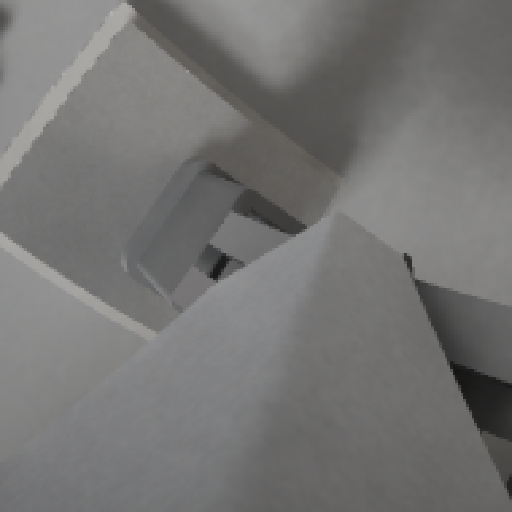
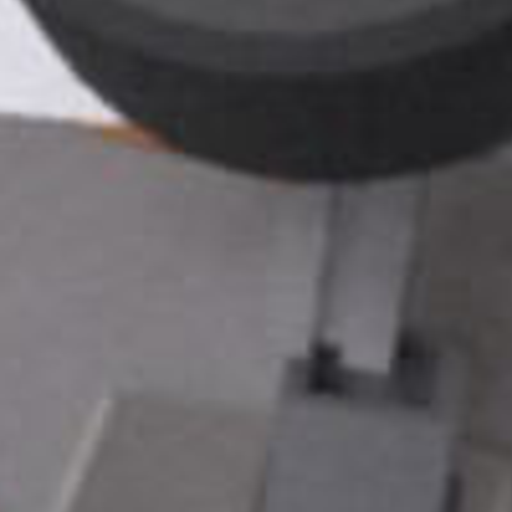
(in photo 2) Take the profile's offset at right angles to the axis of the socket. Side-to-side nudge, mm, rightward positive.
5.7 mm
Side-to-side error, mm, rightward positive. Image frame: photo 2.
-5.7 mm
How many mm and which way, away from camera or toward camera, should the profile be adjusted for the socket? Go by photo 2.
1.7 mm away from the camera.
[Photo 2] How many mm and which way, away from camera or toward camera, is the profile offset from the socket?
1.7 mm toward the camera.
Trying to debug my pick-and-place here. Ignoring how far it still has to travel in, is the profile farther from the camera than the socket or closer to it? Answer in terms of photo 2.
Closer
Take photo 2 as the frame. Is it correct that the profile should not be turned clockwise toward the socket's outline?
Yes
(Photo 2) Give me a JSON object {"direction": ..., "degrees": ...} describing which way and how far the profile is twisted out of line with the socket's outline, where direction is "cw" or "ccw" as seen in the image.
{"direction": "cw", "degrees": 2.7}
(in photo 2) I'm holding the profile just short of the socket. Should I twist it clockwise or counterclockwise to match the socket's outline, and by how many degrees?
Counterclockwise, 2.7 degrees.
